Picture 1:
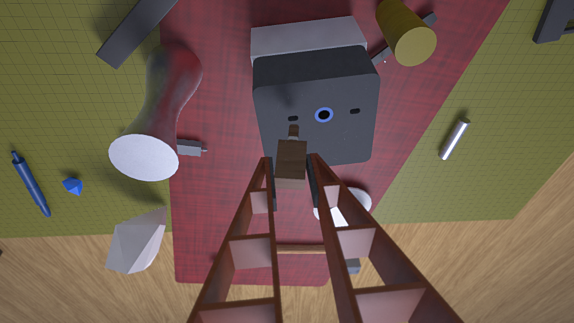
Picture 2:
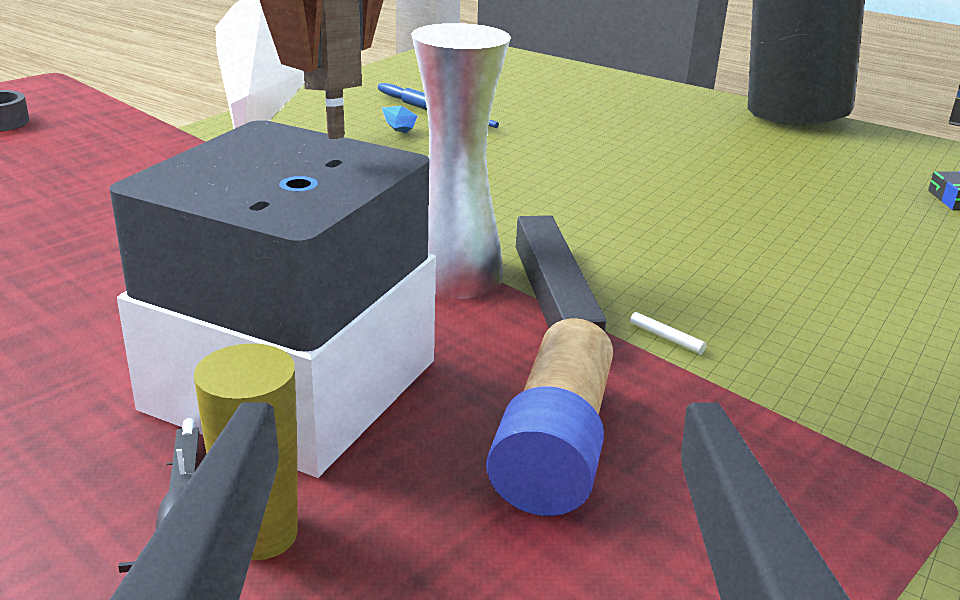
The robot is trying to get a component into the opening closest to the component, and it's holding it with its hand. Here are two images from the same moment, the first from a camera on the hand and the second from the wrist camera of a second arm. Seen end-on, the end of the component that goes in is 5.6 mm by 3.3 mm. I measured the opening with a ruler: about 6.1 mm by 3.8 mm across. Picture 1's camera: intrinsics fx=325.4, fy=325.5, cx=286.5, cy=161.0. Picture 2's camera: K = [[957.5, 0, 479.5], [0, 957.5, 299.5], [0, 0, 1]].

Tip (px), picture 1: [294, 125]
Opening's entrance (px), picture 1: [293, 118]
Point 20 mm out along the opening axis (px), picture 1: [296, 141]
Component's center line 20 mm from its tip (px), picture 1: [291, 154]
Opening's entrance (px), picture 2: [333, 163]
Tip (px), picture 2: [336, 137]
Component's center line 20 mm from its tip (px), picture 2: [332, 67]
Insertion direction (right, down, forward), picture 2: [-0.04, 0.87, 0.49]
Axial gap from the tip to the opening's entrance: 8.3 mm
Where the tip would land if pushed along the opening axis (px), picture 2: [337, 164]
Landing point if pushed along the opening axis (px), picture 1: [292, 116]
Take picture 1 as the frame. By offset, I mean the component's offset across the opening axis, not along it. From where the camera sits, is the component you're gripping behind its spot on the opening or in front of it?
In front
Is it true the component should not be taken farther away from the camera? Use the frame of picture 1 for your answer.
No
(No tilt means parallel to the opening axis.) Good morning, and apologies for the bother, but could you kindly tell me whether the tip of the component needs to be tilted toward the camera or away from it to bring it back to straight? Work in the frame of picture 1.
Away
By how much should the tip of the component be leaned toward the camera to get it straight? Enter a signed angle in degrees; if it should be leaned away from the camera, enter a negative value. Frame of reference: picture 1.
-7°
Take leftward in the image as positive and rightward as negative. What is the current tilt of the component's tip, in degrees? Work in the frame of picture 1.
-9°
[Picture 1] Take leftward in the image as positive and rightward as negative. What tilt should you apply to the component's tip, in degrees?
9°
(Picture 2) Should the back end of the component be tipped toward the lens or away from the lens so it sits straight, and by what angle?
Toward the lens, 11°
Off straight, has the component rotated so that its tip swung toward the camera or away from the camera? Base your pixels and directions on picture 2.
Toward the camera
